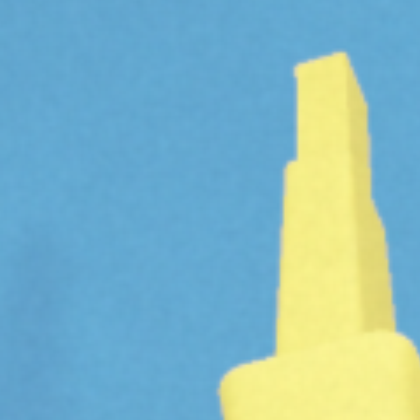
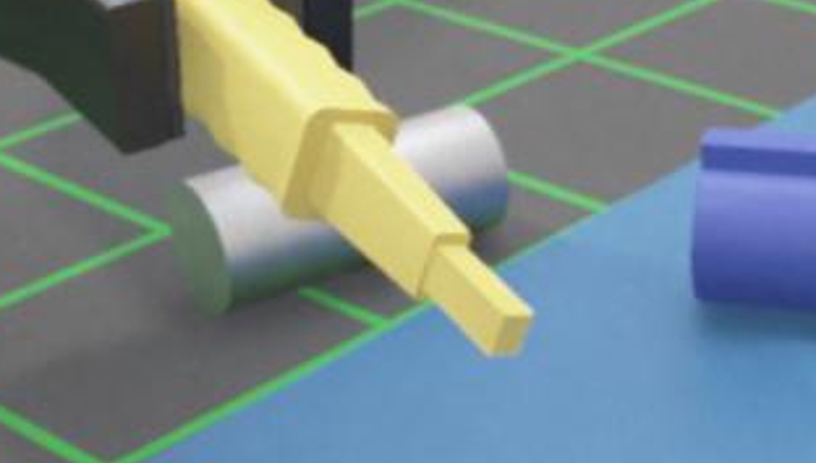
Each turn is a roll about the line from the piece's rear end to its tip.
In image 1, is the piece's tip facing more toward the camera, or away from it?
Away
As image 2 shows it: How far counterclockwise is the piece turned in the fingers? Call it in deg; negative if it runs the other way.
-19.7
